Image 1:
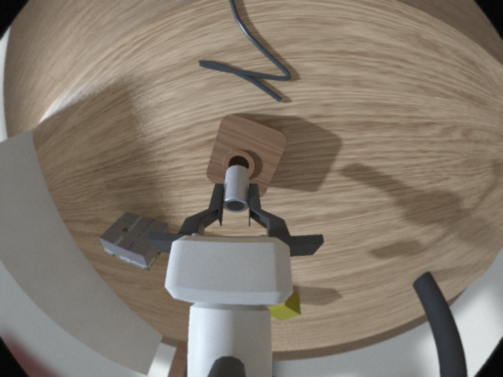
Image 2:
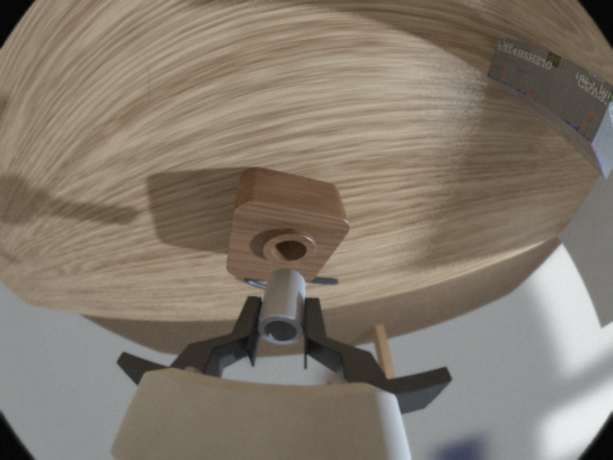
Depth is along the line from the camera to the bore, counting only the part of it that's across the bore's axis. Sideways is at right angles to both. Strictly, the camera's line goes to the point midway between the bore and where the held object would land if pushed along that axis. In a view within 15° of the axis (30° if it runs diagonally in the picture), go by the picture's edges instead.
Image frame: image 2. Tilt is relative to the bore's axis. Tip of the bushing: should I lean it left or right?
Left.
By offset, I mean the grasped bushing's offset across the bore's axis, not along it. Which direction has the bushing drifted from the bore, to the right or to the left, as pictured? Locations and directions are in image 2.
It has drifted to the left.
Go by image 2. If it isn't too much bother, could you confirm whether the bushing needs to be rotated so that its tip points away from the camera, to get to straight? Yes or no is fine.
No
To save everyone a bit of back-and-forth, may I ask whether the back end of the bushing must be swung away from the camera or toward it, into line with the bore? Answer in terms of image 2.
Away
